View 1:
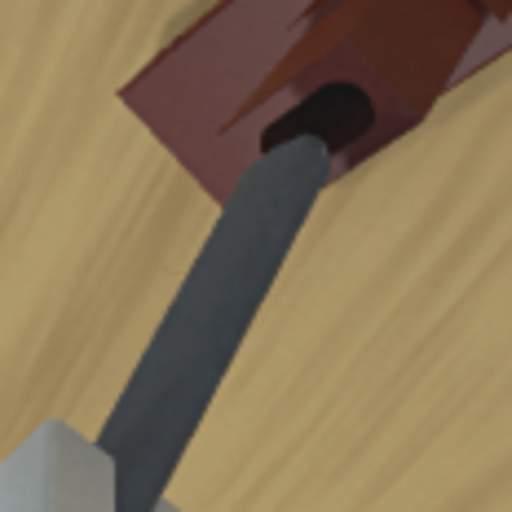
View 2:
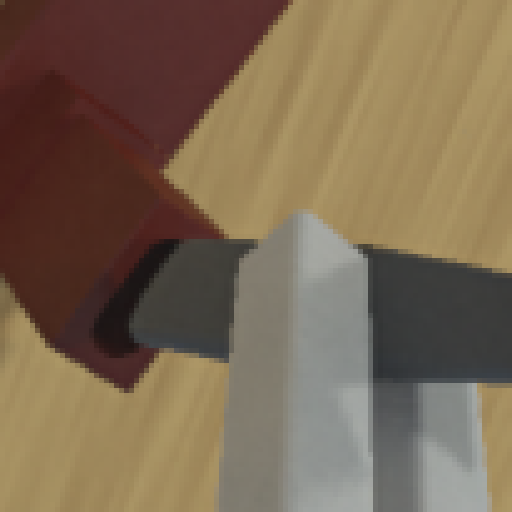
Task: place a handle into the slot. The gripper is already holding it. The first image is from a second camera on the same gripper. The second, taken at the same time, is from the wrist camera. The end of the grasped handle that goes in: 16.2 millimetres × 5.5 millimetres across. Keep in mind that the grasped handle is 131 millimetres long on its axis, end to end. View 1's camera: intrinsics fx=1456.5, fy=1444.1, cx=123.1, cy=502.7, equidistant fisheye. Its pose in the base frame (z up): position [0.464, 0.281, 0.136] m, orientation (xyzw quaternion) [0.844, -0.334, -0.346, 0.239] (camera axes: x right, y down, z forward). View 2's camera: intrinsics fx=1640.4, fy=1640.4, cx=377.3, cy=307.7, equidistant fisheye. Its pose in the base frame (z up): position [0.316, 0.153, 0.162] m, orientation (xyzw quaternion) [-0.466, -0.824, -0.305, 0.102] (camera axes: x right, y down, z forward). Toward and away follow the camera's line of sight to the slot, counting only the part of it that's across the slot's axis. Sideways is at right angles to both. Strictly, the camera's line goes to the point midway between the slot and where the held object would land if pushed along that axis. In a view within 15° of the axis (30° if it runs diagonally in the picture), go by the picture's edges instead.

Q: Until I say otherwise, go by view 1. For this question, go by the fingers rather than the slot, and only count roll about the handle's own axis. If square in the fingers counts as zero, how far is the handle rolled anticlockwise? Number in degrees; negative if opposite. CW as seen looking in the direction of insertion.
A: 0.0
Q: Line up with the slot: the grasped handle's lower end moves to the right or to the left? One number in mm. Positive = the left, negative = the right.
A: -0.3
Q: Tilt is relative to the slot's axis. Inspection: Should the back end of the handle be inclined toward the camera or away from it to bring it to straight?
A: The back end should be inclined 20.2° toward the camera.
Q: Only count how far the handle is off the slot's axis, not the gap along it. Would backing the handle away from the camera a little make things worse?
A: Yes
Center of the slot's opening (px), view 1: [316, 129]
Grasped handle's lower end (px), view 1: [298, 149]
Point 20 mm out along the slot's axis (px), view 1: [263, 200]
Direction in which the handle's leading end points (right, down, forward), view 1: [0.44, -0.83, 0.34]
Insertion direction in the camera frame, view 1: [0.42, -0.63, 0.65]
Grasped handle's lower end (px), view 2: [160, 290]
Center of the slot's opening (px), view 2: [145, 298]
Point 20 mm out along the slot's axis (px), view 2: [198, 362]
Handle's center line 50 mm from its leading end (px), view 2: [326, 309]
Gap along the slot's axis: 2.8 mm
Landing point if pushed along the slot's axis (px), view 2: [154, 282]
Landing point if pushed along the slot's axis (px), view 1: [305, 140]
